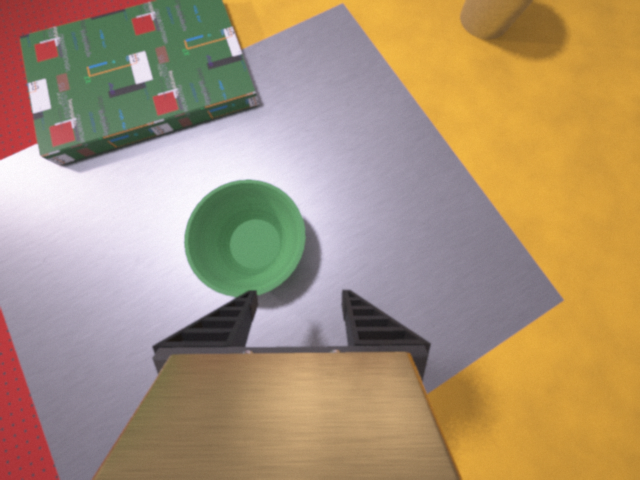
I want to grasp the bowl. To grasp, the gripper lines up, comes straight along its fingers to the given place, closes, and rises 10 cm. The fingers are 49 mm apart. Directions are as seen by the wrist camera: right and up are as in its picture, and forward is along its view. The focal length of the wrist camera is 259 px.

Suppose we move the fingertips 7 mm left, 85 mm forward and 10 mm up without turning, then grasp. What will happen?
A finger hits the bowl on the way in.

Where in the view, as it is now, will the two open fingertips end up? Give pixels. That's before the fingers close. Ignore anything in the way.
(272, 266) and (325, 265)

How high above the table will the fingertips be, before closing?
15 mm

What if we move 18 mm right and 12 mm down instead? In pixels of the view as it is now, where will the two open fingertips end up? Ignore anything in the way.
(288, 318) and (371, 317)

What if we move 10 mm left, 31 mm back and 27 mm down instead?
(220, 370) and (326, 368)

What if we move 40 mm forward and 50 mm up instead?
(270, 218) and (337, 217)

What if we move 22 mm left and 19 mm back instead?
(204, 306) and (301, 305)

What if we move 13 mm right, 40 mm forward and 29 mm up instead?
(288, 245) and (354, 245)

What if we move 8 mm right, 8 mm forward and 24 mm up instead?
(274, 256) and (354, 255)

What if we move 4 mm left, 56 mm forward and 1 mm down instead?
(269, 283) and (330, 282)

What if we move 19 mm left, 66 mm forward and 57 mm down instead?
(253, 348) and (311, 347)
